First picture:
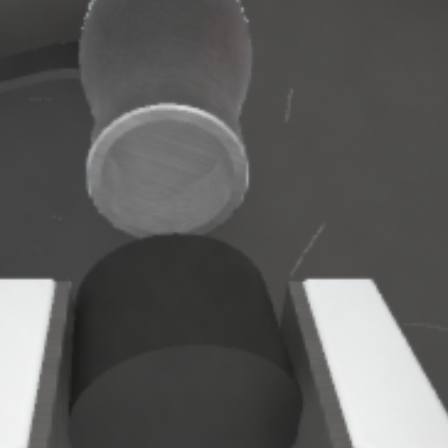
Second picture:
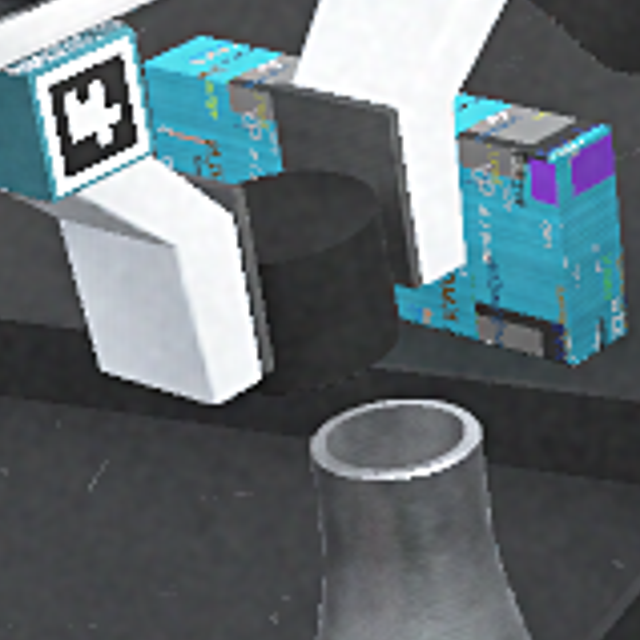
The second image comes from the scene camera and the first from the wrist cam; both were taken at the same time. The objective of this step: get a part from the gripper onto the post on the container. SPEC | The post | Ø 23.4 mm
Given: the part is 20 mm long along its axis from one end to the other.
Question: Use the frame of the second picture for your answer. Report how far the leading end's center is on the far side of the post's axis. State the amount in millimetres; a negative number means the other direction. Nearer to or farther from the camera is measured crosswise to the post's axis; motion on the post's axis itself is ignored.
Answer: 10.4
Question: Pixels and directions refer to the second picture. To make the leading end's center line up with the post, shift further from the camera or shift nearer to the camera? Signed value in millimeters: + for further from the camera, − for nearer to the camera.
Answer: -10.4
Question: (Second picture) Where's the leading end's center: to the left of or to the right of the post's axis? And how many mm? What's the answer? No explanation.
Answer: 10.8 mm left
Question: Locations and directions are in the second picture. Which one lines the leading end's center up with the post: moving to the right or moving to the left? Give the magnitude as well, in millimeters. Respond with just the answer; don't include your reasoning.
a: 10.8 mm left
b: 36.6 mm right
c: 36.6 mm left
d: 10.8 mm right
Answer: d
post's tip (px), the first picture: (167, 179)
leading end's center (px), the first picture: (171, 309)
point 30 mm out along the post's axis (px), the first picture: (169, 332)
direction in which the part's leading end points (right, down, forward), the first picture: [-0.06, -0.54, 0.84]
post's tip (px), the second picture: (395, 436)
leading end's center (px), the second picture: (303, 344)
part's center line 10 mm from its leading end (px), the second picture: (290, 280)
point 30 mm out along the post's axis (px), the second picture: (370, 235)
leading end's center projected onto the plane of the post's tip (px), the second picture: (312, 412)
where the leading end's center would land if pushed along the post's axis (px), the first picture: (170, 261)
